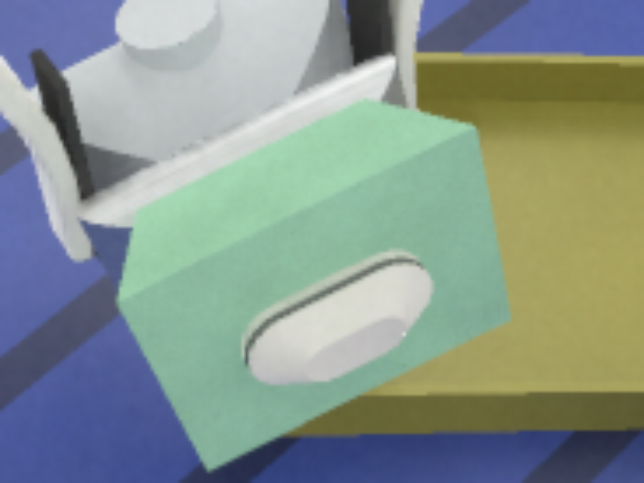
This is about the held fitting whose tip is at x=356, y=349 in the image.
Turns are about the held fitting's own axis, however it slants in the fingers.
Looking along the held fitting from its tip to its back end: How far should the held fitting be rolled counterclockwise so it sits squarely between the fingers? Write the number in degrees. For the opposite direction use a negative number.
-12
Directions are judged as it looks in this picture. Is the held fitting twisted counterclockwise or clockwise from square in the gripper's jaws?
counterclockwise
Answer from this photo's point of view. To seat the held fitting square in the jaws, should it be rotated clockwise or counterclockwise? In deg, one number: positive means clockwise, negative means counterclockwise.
12
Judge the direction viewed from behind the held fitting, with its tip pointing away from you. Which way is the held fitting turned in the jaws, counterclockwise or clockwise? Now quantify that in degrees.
clockwise, 12°
